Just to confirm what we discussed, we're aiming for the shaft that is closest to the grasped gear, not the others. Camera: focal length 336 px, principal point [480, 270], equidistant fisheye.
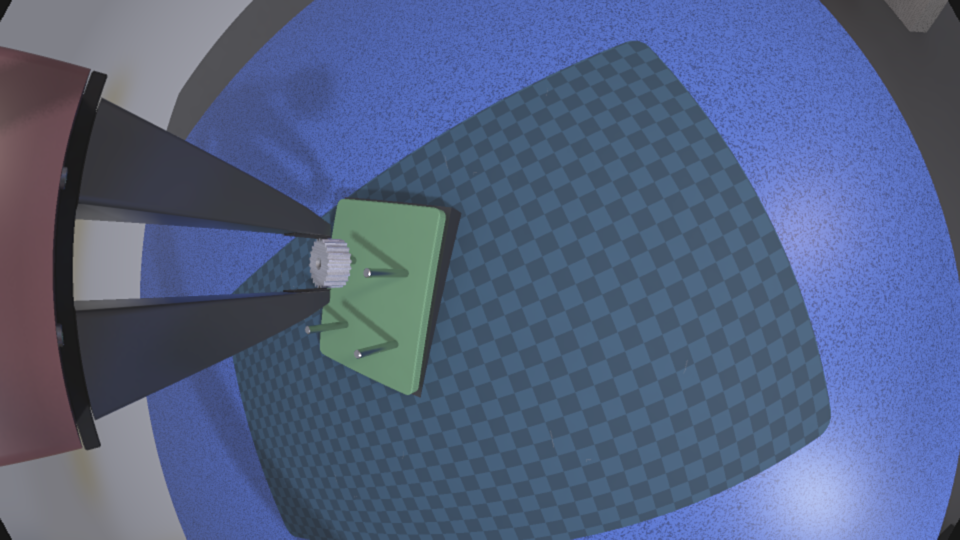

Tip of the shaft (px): [366, 272]
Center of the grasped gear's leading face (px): [340, 263]
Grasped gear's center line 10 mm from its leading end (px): [321, 263]
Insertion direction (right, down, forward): [0.40, 0.02, 0.92]
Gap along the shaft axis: 29.7 mm
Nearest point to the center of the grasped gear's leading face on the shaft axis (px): [326, 272]
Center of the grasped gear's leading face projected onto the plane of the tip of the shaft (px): [379, 265]
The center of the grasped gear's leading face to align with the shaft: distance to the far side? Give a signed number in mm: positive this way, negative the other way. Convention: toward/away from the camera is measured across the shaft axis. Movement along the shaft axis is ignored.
10.0
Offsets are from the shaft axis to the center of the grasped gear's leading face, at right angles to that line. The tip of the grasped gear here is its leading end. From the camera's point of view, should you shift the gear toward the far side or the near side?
The far side
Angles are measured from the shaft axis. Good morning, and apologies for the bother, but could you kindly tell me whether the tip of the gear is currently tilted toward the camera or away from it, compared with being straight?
Toward
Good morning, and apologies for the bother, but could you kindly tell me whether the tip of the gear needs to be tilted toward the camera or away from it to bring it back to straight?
Away
